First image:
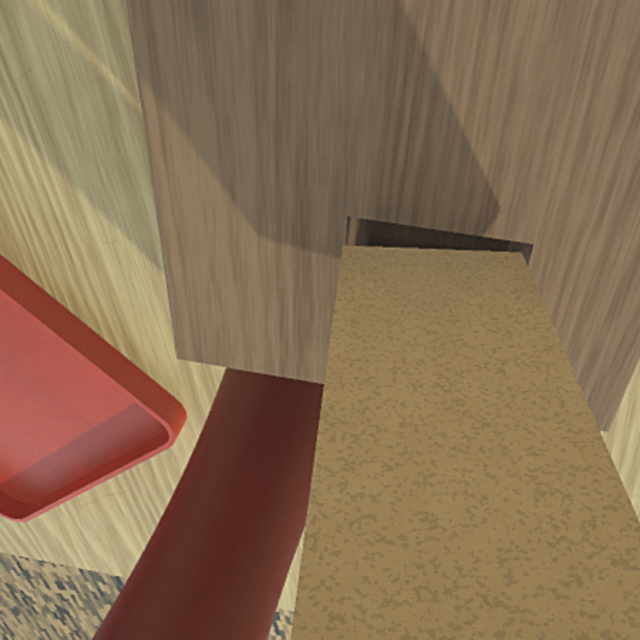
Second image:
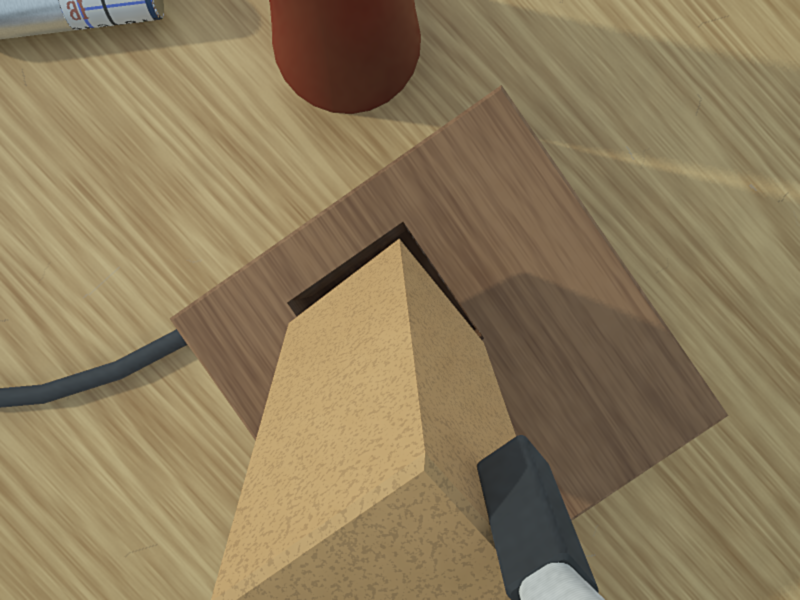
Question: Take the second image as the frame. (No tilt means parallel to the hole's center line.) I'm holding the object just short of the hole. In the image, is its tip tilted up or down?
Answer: Up

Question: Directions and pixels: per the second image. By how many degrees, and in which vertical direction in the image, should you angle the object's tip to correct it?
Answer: 18° down

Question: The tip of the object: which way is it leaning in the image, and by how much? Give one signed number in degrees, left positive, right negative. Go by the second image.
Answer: 4°

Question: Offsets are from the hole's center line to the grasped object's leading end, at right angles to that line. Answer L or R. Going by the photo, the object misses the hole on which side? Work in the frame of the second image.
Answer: R

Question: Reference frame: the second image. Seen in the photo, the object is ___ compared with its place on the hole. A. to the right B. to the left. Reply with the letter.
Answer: A

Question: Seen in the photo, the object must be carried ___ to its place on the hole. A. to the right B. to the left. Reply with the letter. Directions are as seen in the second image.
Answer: B

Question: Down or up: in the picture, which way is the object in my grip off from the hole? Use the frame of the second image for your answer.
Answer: down

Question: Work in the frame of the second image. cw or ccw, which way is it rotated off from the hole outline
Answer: ccw

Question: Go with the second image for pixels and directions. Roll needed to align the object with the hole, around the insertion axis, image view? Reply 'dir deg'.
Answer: cw 3
